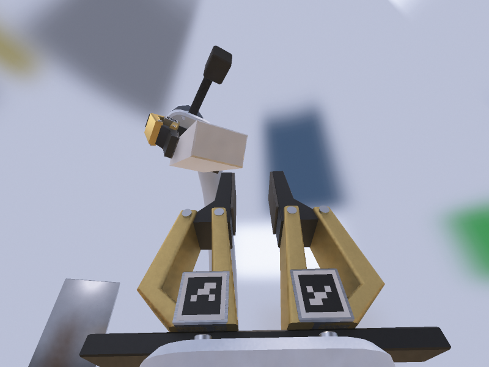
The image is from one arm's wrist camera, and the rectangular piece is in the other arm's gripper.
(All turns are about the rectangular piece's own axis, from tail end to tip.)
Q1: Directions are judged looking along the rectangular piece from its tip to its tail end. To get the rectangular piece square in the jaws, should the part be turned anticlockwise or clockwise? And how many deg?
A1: clockwise, 7°

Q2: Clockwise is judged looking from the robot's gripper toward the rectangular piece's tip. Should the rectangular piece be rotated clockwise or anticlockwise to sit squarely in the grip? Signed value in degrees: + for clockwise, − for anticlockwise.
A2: -7

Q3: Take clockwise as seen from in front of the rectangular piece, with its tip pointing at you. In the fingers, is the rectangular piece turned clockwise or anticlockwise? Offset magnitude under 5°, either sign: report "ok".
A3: anticlockwise

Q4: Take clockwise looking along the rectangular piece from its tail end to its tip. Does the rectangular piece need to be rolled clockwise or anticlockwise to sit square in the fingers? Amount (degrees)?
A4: anticlockwise, 7°
